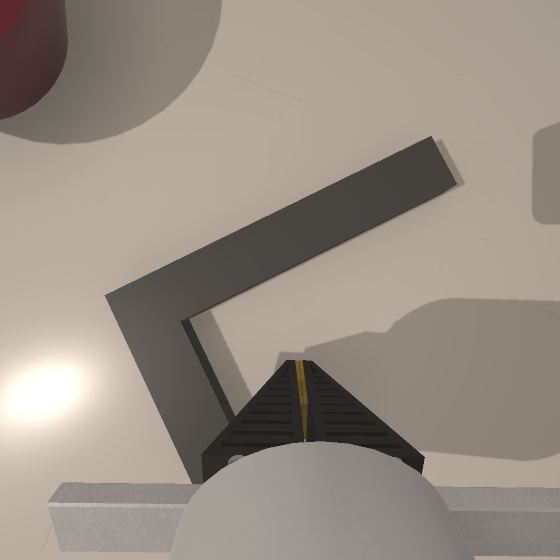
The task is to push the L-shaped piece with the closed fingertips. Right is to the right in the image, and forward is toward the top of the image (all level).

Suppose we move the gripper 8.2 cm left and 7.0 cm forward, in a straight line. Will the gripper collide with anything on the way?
Yes

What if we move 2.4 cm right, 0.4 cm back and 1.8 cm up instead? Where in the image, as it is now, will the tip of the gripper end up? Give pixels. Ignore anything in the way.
(366, 398)
